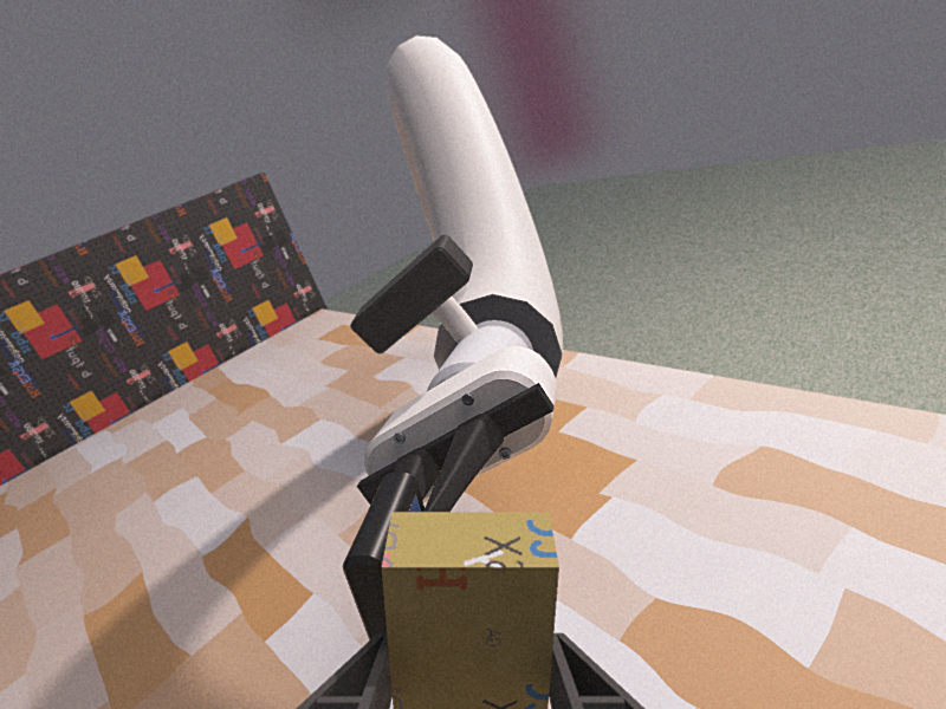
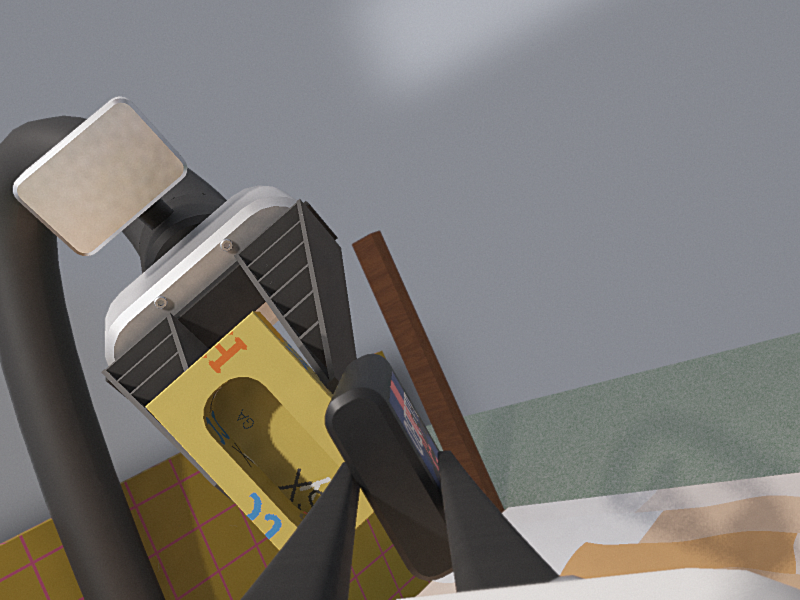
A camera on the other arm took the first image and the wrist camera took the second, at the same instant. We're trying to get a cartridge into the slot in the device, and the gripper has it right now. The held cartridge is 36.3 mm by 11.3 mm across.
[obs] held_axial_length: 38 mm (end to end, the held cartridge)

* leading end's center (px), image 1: [377, 614]
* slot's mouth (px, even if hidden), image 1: [477, 612]
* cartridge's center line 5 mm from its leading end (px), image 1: [382, 599]
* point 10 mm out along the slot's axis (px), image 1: [476, 579]
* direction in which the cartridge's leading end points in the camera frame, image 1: [-0.14, 0.41, -0.90]
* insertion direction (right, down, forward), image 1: [0.00, 0.42, -0.91]
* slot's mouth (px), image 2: [278, 453]
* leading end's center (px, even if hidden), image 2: [398, 427]
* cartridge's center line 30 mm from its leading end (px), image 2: [396, 471]
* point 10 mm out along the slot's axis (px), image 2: [274, 463]
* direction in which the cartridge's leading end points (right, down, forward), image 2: [0.01, -0.08, 1.00]
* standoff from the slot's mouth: 10.9 mm
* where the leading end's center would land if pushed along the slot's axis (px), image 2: [393, 419]
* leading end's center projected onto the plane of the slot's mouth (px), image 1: [370, 651]

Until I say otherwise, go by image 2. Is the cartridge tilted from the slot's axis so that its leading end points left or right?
right

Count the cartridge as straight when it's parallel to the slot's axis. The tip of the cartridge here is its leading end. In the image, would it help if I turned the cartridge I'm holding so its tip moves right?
No

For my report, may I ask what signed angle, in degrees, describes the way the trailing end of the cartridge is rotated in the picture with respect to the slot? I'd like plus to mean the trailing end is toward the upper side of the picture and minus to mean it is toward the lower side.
-5.7°

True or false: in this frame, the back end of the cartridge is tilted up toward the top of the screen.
False

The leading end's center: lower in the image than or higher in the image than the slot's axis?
higher

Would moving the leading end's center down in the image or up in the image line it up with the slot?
down

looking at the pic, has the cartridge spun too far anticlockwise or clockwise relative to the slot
clockwise

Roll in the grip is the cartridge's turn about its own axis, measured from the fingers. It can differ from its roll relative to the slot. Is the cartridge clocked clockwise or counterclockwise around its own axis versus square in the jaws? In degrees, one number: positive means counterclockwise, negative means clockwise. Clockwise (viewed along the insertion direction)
+23.0

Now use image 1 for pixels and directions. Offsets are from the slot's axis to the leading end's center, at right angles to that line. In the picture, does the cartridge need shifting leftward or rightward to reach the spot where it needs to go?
It needs shifting rightward.

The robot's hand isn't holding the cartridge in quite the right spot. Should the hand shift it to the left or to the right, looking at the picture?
It should shift it to the right.
